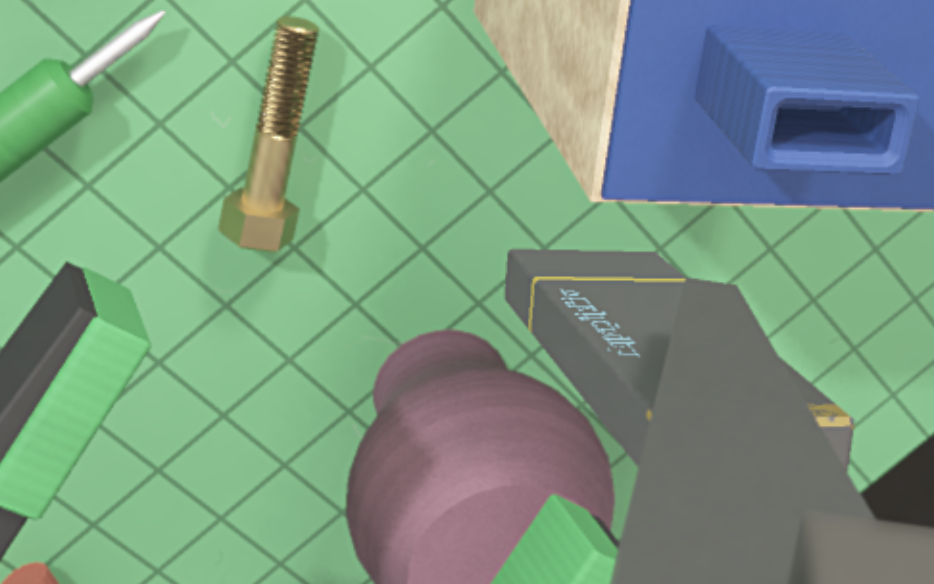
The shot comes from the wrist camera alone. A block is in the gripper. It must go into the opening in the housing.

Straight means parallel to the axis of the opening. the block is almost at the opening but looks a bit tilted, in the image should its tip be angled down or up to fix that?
its tip should be angled up.

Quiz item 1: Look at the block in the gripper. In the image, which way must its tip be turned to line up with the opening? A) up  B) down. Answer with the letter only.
A
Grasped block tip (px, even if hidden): (580, 275)

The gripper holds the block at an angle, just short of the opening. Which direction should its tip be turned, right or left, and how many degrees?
Right, 2 degrees

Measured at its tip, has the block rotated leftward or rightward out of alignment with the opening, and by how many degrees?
Leftward, 2°
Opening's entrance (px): (837, 133)

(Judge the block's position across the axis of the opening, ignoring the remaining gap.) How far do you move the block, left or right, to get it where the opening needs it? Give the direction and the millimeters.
45.1 mm right

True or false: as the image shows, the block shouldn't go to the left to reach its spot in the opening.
True
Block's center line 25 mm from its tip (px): (650, 346)
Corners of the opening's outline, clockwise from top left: (782, 106), (901, 113), (890, 158), (773, 153)
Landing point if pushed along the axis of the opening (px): (504, 139)
